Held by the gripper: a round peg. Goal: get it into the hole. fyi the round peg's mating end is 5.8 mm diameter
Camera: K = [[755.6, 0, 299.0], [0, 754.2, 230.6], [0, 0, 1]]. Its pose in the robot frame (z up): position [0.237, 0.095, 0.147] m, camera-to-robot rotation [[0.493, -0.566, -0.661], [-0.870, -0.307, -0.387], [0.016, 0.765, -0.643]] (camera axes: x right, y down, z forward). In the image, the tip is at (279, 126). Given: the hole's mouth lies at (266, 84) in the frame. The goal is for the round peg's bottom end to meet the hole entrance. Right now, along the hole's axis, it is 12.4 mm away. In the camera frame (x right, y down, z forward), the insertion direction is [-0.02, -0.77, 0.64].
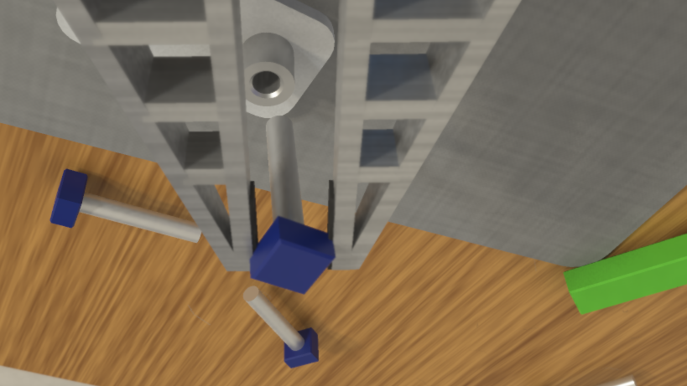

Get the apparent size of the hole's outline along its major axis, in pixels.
29 px

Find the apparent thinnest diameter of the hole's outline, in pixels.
23 px

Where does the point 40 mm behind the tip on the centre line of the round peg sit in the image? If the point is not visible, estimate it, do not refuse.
(292, 266)

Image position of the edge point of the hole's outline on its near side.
(266, 73)

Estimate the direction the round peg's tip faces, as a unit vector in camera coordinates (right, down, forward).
[-0.08, -0.71, 0.70]

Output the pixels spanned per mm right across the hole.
4.5

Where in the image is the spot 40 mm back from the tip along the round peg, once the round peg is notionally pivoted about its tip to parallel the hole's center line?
(279, 278)

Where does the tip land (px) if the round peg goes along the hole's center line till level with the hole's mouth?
(279, 88)

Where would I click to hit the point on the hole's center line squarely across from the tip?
(265, 122)

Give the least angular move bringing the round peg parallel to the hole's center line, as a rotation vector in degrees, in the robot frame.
[-1, -6, 0]

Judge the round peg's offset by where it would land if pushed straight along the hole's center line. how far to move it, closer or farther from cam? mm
closer, 1.1 mm

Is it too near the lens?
No

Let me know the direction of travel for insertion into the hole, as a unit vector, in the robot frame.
[0.00, 0.00, -1.00]

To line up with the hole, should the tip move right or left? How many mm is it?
left, 2.9 mm

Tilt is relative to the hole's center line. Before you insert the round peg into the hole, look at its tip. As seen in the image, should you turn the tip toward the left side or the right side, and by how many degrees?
The right side, 3 degrees

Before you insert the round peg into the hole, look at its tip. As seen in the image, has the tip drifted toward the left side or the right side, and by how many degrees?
The left side, 3 degrees

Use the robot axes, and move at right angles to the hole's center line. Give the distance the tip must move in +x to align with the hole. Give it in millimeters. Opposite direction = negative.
-0.4

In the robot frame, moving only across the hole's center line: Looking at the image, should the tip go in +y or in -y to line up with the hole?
+y

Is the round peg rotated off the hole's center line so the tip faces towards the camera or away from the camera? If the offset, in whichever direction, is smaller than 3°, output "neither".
away

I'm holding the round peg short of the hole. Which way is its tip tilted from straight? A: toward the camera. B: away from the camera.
B
